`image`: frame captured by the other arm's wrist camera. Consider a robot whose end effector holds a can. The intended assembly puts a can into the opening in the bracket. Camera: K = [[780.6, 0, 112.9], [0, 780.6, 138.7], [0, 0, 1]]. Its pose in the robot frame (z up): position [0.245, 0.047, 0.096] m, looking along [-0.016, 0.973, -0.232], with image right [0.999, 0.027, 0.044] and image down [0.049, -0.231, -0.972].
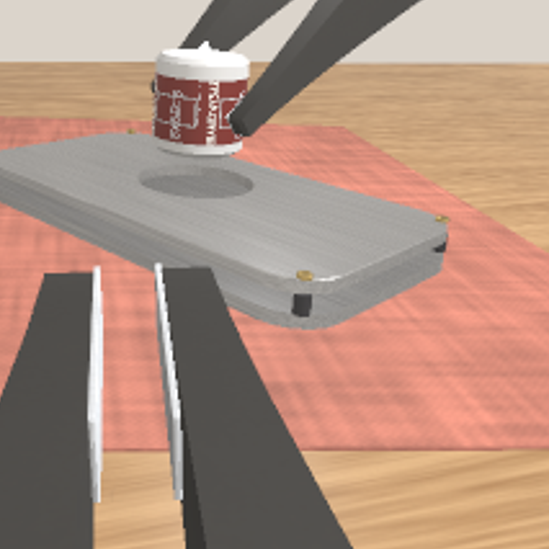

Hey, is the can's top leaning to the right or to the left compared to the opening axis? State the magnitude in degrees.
0 degrees
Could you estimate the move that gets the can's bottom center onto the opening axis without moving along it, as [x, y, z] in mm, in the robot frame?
[-0.1, -4.9, 0.0]
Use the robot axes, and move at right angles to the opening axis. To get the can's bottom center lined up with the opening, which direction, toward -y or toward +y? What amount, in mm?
Unclear from this view: probably between 14 mm -y and 0 mm. A closer look or another angle would help.
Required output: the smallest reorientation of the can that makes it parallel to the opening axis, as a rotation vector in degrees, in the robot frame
[0, 0, 0]
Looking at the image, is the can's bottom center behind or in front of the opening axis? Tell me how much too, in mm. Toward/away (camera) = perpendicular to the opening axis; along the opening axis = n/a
Can't tell exactly from this view: somewhere between 3 mm in front and 12 mm behind. I'd look again from closer, or from another side.
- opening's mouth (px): (195, 180)
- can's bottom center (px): (196, 148)
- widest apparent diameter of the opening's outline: 117 px
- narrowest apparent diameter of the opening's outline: 32 px
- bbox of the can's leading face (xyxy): [156, 138, 236, 158]
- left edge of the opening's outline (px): (136, 176)
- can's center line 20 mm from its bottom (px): (199, 95)
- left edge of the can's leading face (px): (156, 145)
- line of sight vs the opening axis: 74 degrees
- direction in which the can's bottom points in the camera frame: [-0.04, 0.97, 0.23]
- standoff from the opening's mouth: 11 mm
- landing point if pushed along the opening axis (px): (194, 176)
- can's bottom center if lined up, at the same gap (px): (197, 151)
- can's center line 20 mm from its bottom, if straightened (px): (199, 95)
